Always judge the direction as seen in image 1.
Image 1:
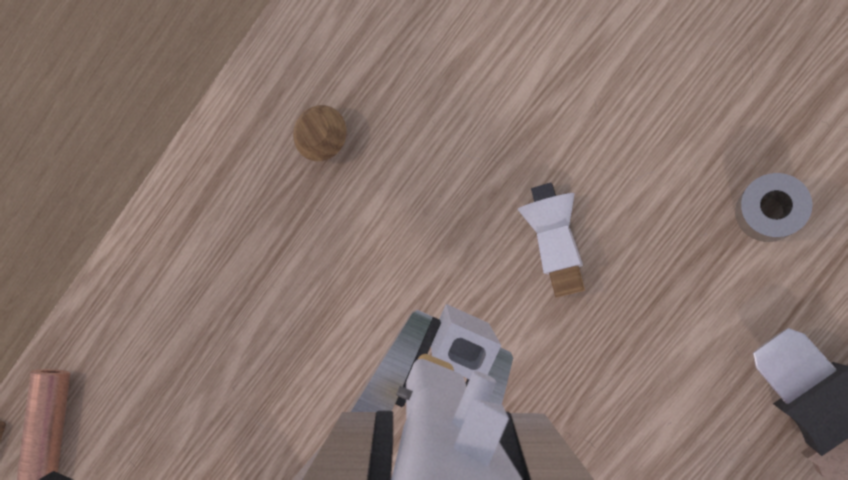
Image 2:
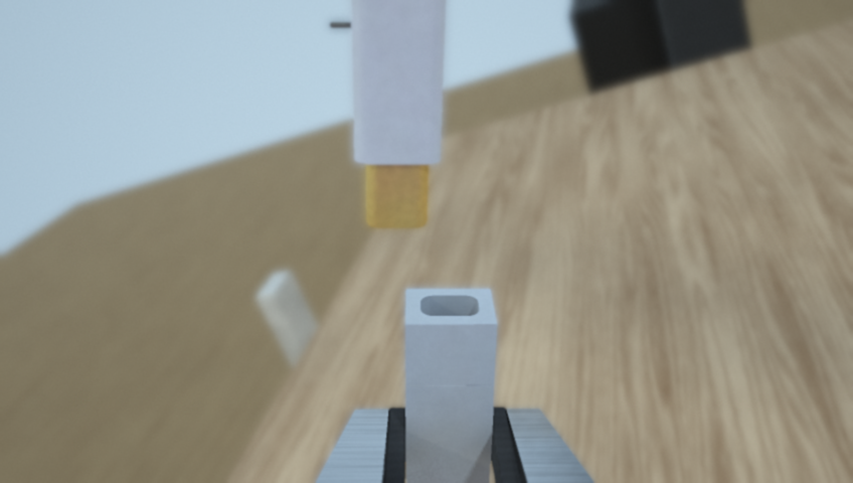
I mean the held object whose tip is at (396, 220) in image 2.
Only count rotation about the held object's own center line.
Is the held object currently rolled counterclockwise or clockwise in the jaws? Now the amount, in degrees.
clockwise, 22°

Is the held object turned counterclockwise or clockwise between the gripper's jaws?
clockwise

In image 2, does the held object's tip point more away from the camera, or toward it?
away
